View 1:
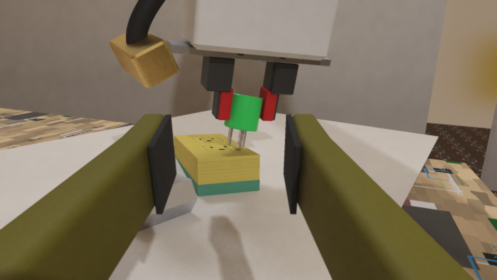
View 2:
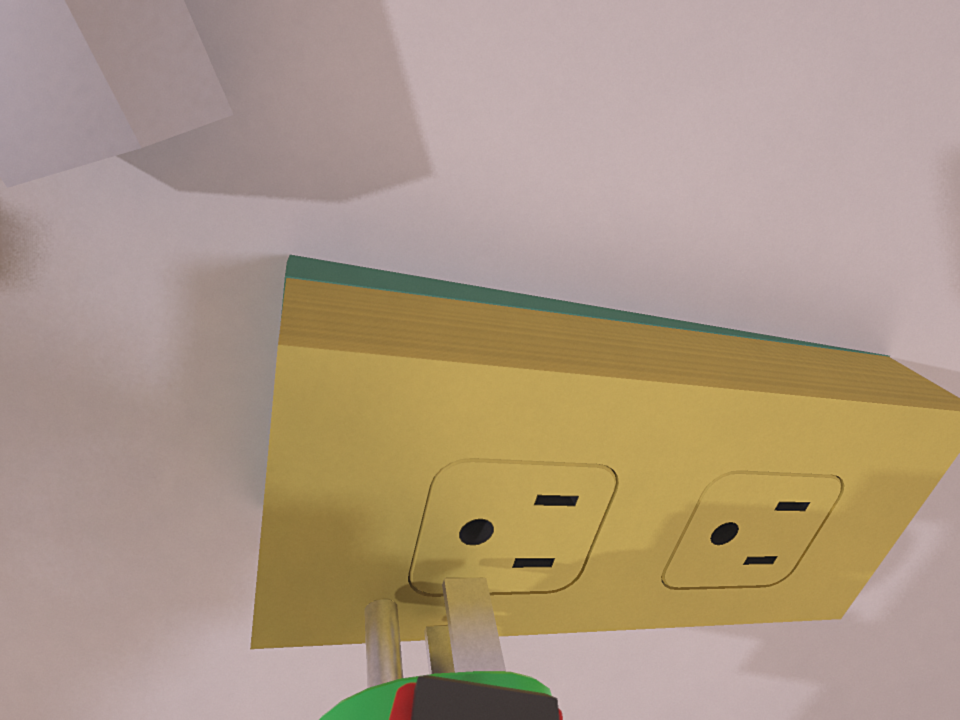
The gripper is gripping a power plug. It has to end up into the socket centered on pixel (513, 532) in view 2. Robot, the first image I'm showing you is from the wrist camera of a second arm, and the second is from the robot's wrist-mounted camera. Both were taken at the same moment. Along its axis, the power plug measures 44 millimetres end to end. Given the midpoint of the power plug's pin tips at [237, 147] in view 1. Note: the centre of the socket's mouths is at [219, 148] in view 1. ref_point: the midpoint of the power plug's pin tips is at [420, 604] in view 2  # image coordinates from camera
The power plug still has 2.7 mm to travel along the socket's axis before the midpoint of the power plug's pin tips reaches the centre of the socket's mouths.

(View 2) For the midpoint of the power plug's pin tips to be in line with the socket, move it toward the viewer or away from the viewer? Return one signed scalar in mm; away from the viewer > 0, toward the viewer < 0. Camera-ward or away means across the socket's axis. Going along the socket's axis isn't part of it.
-5.8
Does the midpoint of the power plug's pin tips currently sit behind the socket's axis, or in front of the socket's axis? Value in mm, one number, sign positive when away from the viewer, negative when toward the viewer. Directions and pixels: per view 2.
5.8
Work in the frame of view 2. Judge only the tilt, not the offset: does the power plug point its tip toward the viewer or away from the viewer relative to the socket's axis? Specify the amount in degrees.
8.1 degrees toward
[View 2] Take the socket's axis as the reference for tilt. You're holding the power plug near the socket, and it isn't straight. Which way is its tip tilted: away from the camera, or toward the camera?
toward
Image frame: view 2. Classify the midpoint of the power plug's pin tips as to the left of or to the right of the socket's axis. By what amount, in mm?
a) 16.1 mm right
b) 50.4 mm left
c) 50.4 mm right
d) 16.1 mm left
d
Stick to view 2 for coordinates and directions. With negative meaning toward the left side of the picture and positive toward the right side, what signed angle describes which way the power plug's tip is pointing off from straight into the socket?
+4.0°
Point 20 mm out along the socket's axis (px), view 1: [220, 125]
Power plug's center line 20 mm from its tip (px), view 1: [241, 124]
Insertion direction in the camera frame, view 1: [-0.02, 0.99, 0.17]
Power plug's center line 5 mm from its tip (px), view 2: [424, 636]
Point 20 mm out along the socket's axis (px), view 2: [559, 650]
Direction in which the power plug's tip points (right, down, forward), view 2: [-0.18, -0.61, 0.77]
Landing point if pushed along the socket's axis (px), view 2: [417, 589]
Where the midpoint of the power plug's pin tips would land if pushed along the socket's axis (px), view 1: [237, 150]
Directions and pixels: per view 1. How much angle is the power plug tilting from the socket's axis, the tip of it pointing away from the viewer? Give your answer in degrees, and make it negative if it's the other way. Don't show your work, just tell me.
-2.2
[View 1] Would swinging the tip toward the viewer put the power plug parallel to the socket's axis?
No
